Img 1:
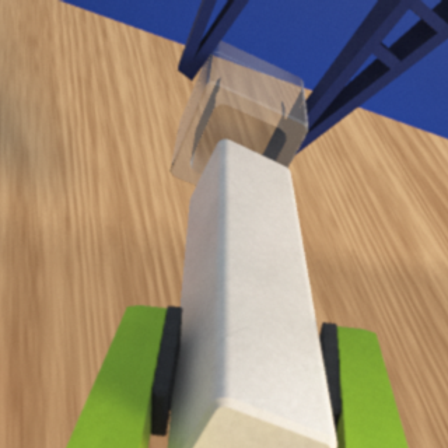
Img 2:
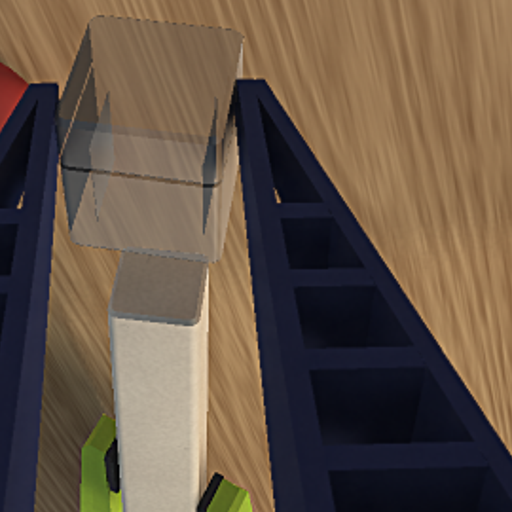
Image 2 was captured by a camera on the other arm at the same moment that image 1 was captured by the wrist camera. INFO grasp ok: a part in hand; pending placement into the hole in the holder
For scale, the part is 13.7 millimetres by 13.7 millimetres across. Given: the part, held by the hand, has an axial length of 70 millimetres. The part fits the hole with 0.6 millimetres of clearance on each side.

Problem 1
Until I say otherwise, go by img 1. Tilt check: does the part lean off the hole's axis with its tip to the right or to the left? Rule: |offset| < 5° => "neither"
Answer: neither

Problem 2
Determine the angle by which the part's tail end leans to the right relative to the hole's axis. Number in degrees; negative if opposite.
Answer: +2

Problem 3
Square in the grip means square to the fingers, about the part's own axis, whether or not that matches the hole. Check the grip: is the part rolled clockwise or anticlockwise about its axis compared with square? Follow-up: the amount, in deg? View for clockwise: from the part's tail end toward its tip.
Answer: Clockwise, 21°

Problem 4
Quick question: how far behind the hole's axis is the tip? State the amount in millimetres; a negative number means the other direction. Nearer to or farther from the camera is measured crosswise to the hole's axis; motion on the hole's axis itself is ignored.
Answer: -1.8

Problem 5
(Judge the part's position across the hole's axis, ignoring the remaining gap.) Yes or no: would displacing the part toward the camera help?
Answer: No

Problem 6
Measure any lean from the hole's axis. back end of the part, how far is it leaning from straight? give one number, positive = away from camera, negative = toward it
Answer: -4°

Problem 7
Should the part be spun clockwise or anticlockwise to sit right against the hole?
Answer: anticlockwise

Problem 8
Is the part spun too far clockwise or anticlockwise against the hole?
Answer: clockwise
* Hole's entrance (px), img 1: [237, 151]
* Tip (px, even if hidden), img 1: [239, 186]
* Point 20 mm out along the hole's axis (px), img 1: [235, 201]
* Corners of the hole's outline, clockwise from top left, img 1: [217, 100], [290, 133], [256, 197], [187, 168]
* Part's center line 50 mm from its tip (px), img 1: [245, 354]
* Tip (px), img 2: [159, 282]
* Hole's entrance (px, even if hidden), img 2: [157, 195]
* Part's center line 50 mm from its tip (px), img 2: [164, 467]
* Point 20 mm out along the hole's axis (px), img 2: [162, 280]
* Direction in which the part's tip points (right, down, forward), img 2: [-0.01, -0.80, -0.59]
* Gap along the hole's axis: 17.8 mm
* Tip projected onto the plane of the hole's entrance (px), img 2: [155, 206]
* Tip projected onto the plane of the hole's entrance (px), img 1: [241, 142]
